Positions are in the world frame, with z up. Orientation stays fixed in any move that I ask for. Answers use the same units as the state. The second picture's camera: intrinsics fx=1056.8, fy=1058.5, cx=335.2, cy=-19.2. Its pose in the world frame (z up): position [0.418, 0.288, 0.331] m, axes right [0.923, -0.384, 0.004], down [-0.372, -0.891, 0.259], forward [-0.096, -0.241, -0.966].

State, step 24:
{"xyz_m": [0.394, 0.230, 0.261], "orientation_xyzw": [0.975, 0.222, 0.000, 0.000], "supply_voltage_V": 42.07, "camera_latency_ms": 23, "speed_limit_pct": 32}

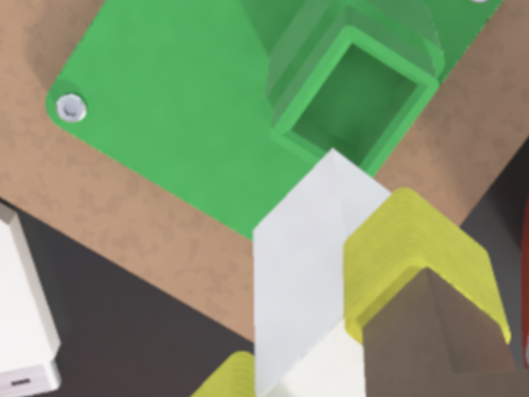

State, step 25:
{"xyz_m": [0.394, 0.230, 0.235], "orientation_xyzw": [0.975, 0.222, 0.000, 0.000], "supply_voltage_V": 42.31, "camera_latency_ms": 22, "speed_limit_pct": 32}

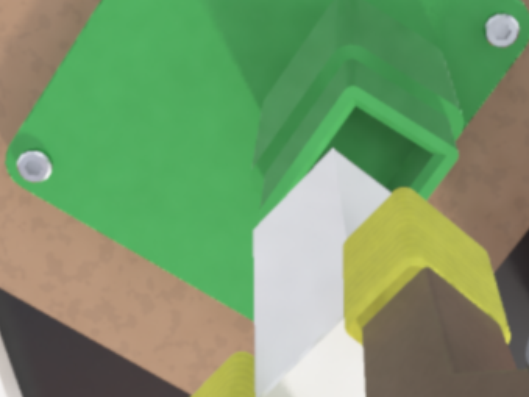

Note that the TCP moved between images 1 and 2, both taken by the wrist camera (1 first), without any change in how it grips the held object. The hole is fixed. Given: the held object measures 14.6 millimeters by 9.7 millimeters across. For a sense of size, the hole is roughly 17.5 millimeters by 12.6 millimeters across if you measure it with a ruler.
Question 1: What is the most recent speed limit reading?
32%
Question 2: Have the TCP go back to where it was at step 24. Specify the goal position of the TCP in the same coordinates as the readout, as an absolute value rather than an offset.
[0.394, 0.230, 0.261]
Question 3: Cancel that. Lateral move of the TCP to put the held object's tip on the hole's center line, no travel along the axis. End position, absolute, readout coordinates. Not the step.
[0.398, 0.227, 0.235]
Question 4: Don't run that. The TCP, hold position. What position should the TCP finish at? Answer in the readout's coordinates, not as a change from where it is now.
[0.394, 0.230, 0.235]
